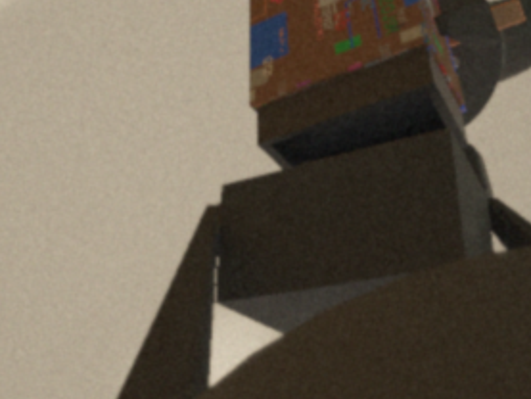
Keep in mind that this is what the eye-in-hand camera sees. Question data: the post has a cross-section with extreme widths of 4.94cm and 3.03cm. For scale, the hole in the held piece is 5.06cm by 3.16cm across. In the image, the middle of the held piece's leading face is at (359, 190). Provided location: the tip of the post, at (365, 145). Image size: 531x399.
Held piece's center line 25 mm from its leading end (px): (363, 290)
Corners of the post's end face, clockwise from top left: (256, 144), (434, 81), (469, 146), (309, 196)
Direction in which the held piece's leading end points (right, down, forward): [0.05, -0.90, 0.43]
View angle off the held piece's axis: 63.9°
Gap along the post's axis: 18.8 mm
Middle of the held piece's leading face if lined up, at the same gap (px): (373, 206)
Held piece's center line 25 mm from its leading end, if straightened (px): (368, 286)
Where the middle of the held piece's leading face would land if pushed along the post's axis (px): (352, 127)
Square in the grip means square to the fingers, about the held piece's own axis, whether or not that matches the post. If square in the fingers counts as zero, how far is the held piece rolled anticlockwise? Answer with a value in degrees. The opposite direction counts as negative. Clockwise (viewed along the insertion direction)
30.7
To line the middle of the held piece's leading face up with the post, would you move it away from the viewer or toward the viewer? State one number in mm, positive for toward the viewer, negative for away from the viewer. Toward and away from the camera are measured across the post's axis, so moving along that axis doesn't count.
-8.3
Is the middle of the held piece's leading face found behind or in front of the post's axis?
In front
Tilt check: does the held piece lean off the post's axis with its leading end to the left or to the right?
Right
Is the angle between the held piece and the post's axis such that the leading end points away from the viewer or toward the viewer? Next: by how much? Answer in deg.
Toward, 5.7°
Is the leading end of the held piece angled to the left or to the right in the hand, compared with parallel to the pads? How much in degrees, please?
Right, 2.9°
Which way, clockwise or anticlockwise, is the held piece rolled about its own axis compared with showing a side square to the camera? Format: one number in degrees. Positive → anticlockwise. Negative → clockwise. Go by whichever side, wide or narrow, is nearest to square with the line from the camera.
21.0
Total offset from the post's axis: 8.8 mm
